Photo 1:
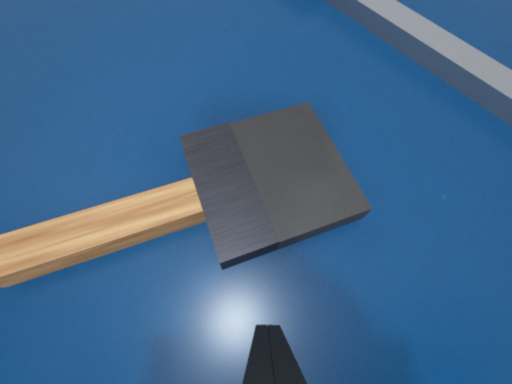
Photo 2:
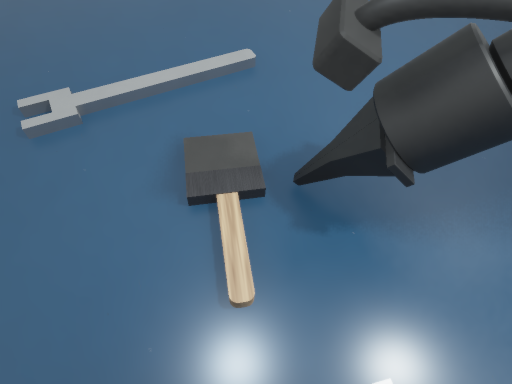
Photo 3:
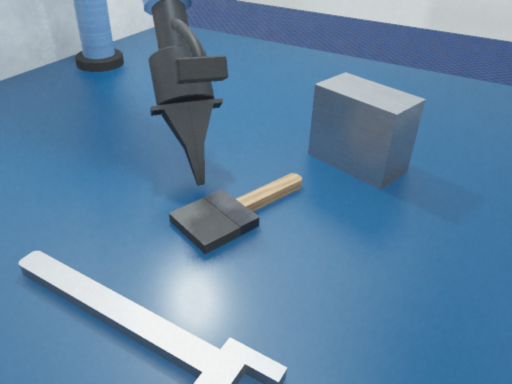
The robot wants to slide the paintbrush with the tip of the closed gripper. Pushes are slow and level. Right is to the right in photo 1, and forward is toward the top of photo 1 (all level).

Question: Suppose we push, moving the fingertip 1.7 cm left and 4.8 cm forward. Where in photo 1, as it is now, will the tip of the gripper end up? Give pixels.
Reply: (227, 214)

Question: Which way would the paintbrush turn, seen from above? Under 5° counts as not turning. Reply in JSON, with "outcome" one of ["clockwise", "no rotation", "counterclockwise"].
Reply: {"outcome": "no rotation"}
